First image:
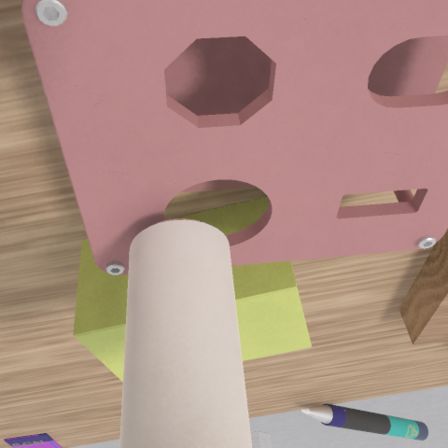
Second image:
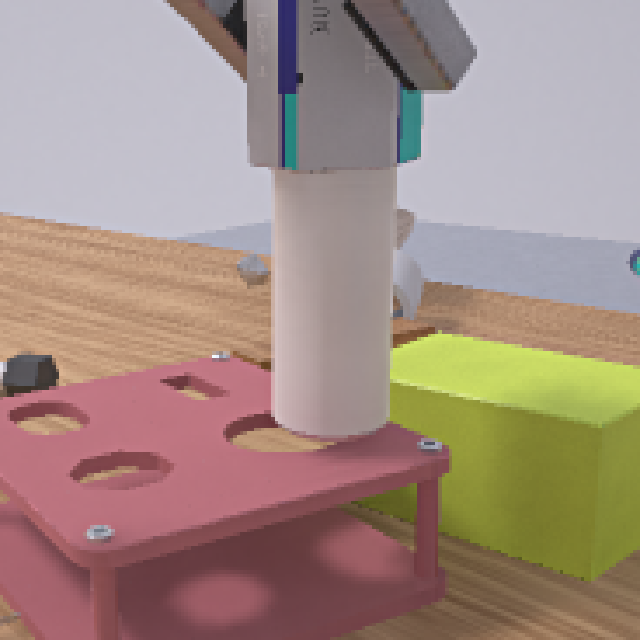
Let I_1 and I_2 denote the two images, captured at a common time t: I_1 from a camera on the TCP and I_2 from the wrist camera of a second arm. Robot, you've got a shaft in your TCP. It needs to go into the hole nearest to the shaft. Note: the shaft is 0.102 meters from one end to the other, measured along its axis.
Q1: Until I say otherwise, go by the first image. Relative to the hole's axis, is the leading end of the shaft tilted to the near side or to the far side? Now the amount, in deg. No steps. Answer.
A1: 0.1° to the near side

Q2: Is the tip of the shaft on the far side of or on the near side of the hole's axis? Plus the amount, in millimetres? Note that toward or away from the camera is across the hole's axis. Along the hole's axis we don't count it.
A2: 5.5 mm to the far side

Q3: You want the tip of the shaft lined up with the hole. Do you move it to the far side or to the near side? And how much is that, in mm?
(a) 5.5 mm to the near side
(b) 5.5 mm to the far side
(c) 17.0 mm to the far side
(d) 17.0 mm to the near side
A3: a

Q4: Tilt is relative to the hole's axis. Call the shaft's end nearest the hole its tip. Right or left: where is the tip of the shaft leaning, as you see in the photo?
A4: right

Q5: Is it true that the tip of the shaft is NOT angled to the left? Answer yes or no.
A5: yes

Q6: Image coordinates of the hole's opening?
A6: (217, 216)

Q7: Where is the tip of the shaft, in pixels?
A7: (179, 244)

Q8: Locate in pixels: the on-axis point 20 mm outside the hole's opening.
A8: (227, 283)

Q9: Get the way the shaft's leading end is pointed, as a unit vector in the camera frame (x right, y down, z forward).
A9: [-0.07, -0.72, 0.69]

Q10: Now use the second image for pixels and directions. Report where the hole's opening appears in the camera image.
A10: (283, 430)

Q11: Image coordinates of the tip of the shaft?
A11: (330, 423)

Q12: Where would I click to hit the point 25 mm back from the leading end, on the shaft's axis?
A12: (331, 318)

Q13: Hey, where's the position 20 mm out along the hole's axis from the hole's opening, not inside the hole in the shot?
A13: (281, 349)

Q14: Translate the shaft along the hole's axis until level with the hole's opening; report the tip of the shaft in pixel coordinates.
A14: (330, 438)

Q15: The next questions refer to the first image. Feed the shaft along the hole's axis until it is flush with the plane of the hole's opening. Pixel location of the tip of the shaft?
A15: (179, 233)

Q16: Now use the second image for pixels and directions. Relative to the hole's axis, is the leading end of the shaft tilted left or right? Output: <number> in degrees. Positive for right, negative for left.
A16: -1.1

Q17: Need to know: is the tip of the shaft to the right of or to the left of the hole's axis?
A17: Right

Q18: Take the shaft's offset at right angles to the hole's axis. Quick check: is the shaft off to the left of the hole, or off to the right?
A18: It's off to the right.
